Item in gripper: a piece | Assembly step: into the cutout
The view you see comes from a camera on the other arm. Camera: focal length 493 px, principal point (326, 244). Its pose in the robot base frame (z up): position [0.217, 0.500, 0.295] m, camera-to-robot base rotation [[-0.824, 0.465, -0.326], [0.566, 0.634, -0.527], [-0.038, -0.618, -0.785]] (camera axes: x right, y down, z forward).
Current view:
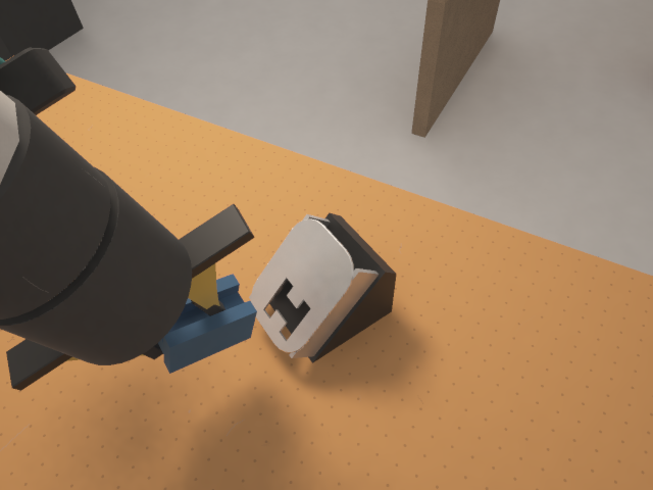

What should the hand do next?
Swing the piece's back end 22° up in the image and 22° toward the camera, pivoting on its leading end. Turn it 6° counterclockwise, as seen from its back end. Shift the piece 1.3 mm down in the image. Then guide it straight in.
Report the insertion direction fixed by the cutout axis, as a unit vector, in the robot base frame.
[-0.70, 0.00, -0.71]
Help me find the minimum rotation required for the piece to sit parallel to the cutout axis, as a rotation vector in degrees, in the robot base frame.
[0, -31, 0]
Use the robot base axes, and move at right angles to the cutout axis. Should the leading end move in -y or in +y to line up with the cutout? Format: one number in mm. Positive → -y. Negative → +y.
-1.0
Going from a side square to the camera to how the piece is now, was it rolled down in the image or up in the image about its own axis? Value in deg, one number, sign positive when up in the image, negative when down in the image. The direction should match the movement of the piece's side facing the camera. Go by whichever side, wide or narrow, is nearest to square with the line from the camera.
28
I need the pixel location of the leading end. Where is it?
(242, 306)
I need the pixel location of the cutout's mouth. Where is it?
(286, 309)
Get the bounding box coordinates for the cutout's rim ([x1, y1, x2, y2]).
[264, 280, 309, 338]
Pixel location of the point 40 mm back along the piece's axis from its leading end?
(173, 333)
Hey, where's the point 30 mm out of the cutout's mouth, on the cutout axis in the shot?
(250, 308)
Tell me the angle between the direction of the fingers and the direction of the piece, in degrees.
59°
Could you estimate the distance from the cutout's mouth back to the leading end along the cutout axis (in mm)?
36.7 mm
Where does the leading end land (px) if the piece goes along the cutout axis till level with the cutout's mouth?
(286, 307)
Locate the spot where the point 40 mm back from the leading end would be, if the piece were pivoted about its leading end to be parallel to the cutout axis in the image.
(182, 304)
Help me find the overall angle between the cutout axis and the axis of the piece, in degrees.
31°
